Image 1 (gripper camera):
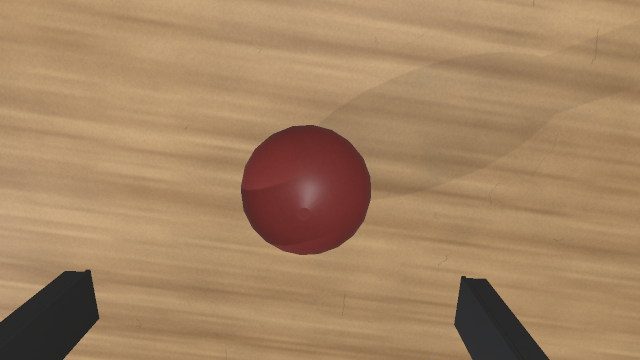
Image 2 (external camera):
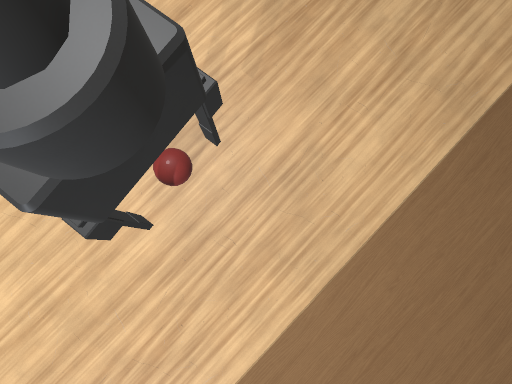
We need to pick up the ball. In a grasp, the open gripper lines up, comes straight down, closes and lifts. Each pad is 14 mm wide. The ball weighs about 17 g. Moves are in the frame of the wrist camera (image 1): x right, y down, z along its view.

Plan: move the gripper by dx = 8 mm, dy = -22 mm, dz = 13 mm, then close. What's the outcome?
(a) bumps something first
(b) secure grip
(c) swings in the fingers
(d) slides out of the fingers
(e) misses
b

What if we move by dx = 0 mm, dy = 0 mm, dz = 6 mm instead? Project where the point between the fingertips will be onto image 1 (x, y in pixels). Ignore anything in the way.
(279, 290)
